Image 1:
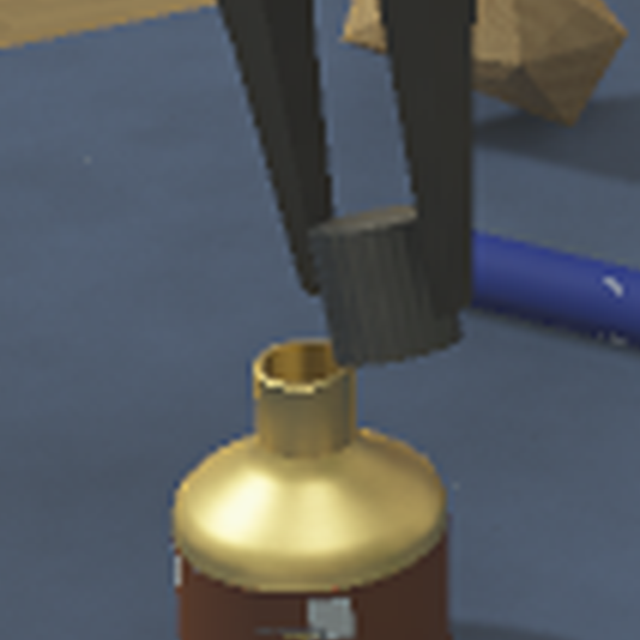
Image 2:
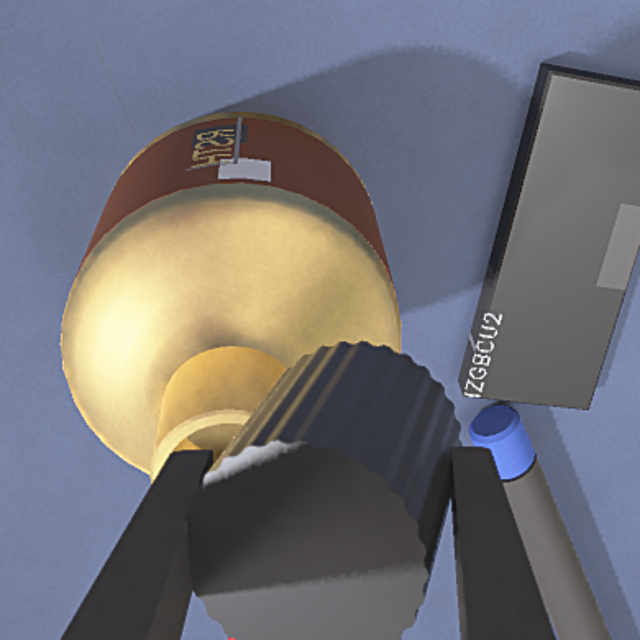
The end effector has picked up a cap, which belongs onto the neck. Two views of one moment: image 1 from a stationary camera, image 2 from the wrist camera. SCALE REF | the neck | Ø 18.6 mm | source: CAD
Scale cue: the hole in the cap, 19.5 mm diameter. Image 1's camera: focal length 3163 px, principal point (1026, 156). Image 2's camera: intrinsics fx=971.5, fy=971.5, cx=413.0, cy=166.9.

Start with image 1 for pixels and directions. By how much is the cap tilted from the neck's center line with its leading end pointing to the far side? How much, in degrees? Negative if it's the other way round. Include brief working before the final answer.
If it were straight, the cap would be seen about 61° from end-on
It's seen about 79° from end-on
Its rear end leans 79 - 61 = 18° to the far side, so its leading end points to the near side
Answer: -18
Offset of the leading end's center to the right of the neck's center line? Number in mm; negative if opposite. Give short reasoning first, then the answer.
Leading end at (399, 349), neck at (304, 362)
Gap along the axis ≈ 4.3 mm
Pushed straight on, it lands at (399, 369)
Its miss has a component of 95.2 px right
Scale that way ≈ 5.46 px/mm
Offset = 95.2 / 5.46 = 17.4 mm
Answer: 17.4
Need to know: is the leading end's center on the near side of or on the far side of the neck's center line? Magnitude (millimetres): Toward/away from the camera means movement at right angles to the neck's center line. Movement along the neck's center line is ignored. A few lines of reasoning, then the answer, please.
Image 1: leading end at (399, 349), neck at (304, 362)
Image 2: leading end at (362, 436), neck at (227, 475)
Let g be the gap along the axis, d the offset away from image 1's camera, and s the offset to the right in image 1
s ≈ 17.4 mm
In image 1 it looks 1.4 mm out along the axis: 0.88 g + 0.48 d - 0.01 s = 1.4
In image 2 it looks -4.6 mm out along the axis: 0.6 g - 0.57 d - 0.56 s = -4.6
Solving: g = 4.3 mm, d = -4.5 mm
Answer: Near side, 4.5 mm
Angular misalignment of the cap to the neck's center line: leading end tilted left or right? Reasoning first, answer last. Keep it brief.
Leading end at (399, 349)
20 mm back along its center line: (378, 245)
If it were straight, that would be at (396, 254)
The difference has a component of 16.7 px left
At about 5.52 px/mm, that's 16.7 / 5.52 = 3.0 mm
Its rear end leans asin(3.0 / 20) = 9° that way, so its leading end points right
Answer: Right
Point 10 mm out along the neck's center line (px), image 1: (302, 315)
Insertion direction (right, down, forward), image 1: [-0.06, 0.90, 0.42]
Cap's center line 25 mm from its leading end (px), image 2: (302, 558)
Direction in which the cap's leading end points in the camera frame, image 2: [0.18, -0.19, 0.97]
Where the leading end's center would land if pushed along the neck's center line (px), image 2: (359, 415)
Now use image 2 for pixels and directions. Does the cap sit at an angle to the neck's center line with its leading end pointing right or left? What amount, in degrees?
Right, 18°
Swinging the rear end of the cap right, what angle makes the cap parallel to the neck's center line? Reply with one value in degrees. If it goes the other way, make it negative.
18
